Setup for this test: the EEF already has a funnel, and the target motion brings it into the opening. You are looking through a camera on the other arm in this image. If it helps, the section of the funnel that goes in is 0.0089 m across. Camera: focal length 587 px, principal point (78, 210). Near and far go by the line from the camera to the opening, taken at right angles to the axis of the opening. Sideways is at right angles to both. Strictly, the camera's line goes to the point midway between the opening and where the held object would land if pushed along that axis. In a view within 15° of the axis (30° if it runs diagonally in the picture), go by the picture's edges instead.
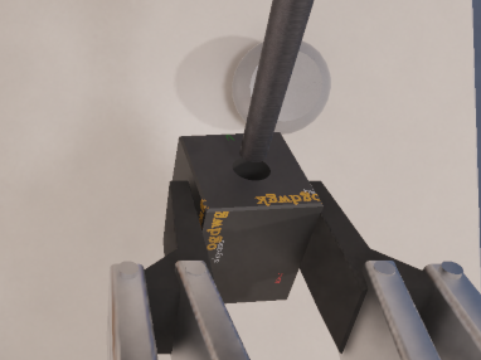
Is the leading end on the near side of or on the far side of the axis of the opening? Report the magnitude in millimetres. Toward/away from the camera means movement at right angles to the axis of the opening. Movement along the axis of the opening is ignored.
0 mm
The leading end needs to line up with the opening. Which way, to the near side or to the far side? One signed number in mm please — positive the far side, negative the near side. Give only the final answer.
0
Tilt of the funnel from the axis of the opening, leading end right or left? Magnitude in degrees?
0.1° right
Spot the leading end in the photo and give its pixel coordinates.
(252, 154)
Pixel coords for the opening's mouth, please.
(251, 168)
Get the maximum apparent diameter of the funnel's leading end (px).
27
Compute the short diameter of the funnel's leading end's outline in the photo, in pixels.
15
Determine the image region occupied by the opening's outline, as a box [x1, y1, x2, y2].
[232, 157, 270, 180]
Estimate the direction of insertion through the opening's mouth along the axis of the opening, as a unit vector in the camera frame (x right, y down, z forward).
[-0.01, 0.74, 0.68]
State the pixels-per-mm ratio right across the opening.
3.8
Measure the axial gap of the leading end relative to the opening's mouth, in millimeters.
5
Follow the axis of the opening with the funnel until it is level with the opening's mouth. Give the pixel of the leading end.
(249, 168)
